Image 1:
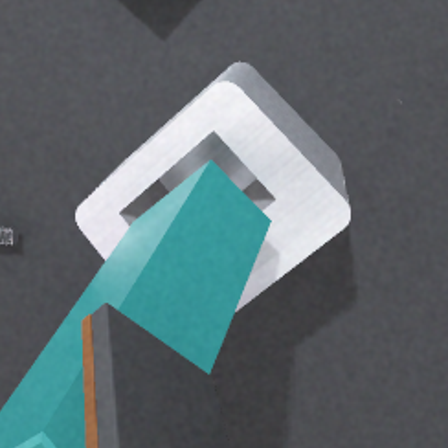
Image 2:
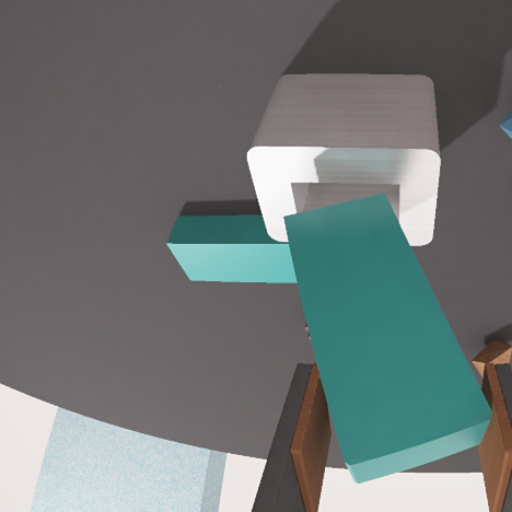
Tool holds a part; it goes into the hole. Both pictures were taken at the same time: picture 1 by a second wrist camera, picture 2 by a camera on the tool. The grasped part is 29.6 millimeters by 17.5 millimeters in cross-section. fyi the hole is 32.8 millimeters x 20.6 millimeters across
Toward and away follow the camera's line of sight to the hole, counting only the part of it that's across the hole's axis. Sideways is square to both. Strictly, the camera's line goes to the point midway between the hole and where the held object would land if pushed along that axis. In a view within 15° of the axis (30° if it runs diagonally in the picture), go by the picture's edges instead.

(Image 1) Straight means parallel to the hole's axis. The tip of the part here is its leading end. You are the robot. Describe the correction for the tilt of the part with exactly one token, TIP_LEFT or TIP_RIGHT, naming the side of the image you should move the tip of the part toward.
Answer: TIP_LEFT

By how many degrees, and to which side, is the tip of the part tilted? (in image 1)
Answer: 3° to the right

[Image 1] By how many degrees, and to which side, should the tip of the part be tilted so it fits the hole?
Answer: 3° to the left

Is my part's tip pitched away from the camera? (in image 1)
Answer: No.

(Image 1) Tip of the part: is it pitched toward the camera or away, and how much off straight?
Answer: Toward, 20°

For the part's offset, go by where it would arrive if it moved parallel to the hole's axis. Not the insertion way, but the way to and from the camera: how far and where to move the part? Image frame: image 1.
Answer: 1.1 mm farther from the camera

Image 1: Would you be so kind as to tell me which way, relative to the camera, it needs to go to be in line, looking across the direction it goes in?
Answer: Away from the camera

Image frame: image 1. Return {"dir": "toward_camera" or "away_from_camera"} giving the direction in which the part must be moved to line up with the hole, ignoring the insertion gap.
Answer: {"dir": "away_from_camera"}

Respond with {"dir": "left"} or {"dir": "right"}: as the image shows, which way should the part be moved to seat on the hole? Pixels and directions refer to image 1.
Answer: {"dir": "left"}

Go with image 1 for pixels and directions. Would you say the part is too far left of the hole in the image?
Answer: No

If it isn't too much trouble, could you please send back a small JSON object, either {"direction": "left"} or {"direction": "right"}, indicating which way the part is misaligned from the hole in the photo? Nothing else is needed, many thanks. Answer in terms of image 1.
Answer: {"direction": "right"}
